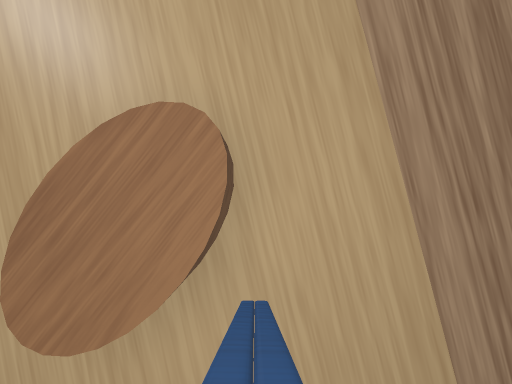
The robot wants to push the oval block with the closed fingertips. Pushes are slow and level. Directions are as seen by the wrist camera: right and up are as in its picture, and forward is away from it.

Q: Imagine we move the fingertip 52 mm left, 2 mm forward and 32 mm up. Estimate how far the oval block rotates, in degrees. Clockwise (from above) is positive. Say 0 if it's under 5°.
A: 0

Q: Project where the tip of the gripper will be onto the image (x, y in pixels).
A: (158, 247)

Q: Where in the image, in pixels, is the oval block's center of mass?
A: (133, 223)

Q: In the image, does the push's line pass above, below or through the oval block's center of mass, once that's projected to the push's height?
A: Through it
